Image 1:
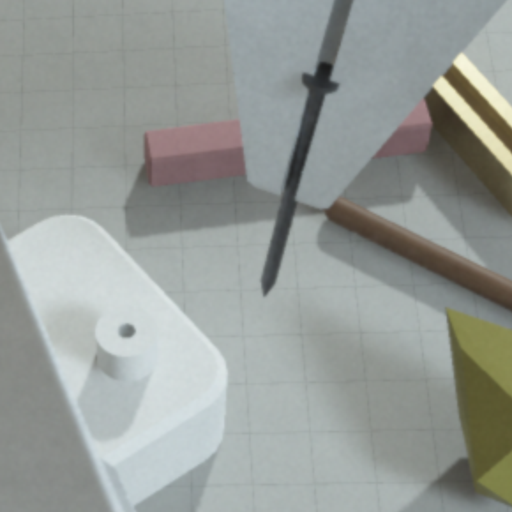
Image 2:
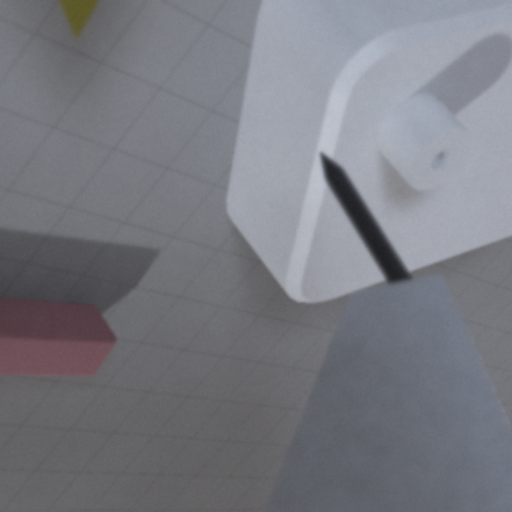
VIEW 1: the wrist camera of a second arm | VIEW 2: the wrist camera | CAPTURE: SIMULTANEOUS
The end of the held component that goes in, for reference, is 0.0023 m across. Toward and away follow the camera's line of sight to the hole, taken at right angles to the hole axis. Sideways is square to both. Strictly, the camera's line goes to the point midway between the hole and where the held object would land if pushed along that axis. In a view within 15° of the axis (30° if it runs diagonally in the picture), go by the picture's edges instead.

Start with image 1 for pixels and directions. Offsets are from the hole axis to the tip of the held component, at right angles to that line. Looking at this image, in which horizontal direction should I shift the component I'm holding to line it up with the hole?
To the left.
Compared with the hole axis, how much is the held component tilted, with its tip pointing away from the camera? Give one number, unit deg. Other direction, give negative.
-5
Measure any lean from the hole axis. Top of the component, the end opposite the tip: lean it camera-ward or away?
Camera-ward
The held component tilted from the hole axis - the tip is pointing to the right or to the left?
left
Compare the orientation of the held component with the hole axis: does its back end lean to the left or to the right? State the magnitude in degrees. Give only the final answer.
right, 7°
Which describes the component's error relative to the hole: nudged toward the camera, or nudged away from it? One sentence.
It's nudged away from the camera.
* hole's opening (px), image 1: (126, 330)
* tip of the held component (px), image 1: (264, 296)
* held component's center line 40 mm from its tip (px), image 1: (318, 91)
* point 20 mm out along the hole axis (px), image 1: (124, 247)
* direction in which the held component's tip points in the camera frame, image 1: [-0.02, 0.58, 0.81]
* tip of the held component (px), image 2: (320, 152)
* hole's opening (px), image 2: (440, 159)
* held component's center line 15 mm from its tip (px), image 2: (383, 253)
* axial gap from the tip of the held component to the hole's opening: 1 mm
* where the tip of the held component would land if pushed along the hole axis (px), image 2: (315, 146)
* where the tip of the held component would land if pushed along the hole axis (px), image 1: (263, 300)
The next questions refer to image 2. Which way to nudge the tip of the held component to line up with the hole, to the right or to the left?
right
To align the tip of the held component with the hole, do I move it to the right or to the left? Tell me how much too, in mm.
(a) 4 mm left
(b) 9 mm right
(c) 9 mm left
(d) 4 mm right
b
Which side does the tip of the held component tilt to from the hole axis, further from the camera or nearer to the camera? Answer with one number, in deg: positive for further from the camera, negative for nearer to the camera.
6
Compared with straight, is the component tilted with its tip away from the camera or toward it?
It's tilted with its tip away from the camera.
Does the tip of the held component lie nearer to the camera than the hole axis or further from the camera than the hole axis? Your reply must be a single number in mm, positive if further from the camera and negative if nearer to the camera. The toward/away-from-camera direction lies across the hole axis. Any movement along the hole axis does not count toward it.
-19
